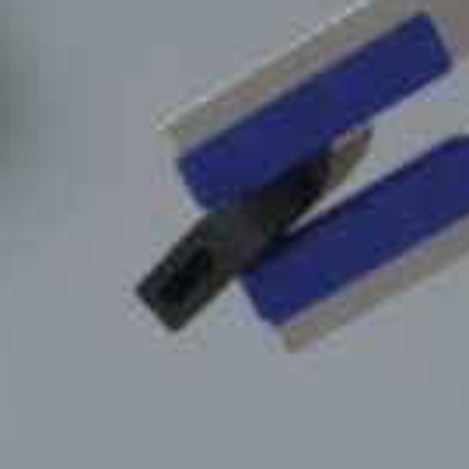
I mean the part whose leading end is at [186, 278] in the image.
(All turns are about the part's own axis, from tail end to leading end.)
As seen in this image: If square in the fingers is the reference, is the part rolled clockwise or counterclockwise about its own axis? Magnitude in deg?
counterclockwise, 16.0°
